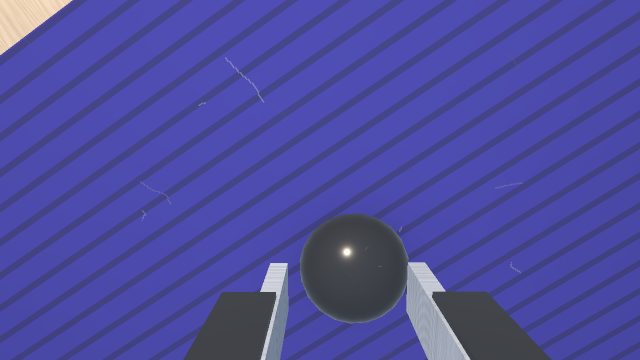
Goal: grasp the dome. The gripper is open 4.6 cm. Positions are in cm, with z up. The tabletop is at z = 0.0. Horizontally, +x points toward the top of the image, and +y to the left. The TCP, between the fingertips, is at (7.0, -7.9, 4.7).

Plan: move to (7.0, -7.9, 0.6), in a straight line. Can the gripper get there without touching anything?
No.

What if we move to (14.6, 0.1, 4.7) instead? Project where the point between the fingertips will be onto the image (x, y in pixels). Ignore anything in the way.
(128, 87)
